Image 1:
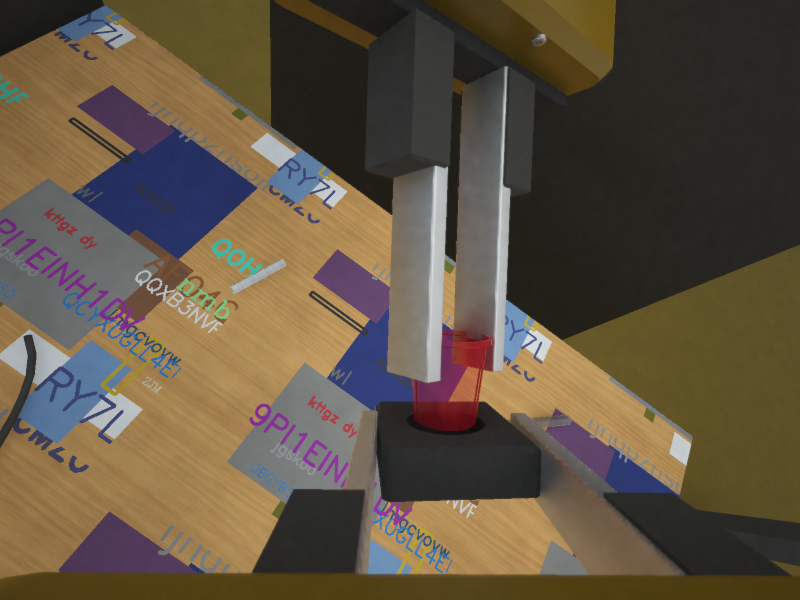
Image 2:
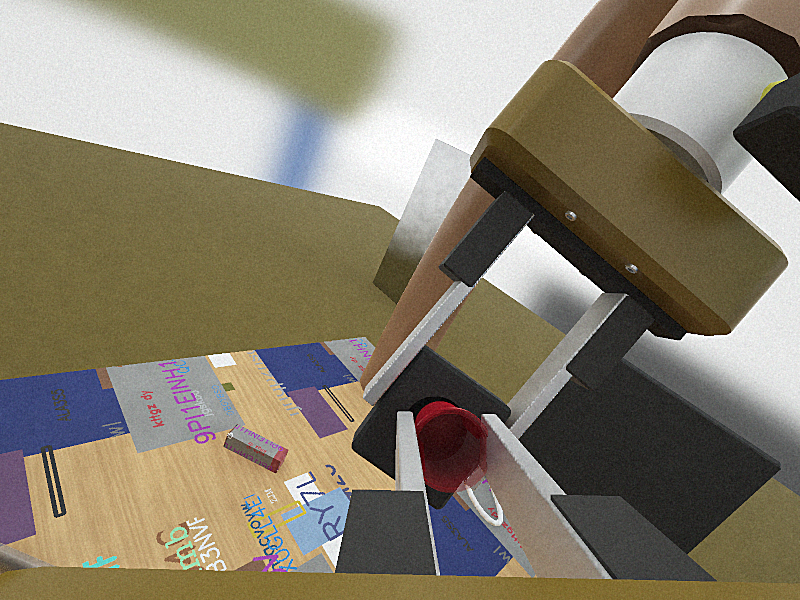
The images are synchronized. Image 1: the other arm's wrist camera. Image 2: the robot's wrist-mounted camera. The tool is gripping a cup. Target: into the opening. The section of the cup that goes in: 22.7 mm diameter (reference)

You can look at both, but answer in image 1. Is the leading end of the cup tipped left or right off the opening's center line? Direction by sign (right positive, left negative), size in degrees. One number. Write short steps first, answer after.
Leading end at x=444, y=419
30 mm back along its center line: x=448, y=339
If it were straight, that would be at x=446, y=338
The difference has a component of 2.4 px right
At about 2.72 px/mm, that's 2.4 / 2.72 = 0.9 mm
Its back end leans asin(0.9 / 30) = 2° that way, so its leading end points left
Answer: -2
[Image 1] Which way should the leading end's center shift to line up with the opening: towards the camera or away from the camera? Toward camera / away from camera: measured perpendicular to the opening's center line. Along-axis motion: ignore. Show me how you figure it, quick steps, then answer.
Image 1: leading end at x=444, y=419, opening at x=445, y=421
Image 2: leading end at x=439, y=426, opening at x=434, y=428
Let g be the gap along the axis, d the offset away from image 1's camera, and s the offset to the right in image 1
s ≈ -0.4 mm
In image 1 it looks 0.9 mm out along the axis: 0.96 g + 0.3 d = 0.9
In image 2 it looks 2.4 mm across the axis (right is positive): -0.91 d - 0.42 s = 2.4
Solving: g = 1.7 mm, d = -2.5 mm
Answer: away
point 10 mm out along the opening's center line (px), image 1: x=446, y=395
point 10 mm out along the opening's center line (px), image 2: x=437, y=436
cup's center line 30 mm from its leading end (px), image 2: x=450, y=448
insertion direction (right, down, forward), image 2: [-0.02, -0.02, 1.00]
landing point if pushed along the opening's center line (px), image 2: x=439, y=425
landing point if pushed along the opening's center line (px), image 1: x=444, y=423
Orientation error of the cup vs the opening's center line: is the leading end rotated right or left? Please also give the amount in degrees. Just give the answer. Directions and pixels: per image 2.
left, 2°
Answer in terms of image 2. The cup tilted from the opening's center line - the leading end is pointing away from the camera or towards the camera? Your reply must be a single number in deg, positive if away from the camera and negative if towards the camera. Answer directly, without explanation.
3
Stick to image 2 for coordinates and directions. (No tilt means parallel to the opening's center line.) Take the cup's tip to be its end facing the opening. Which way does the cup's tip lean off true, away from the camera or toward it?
Away
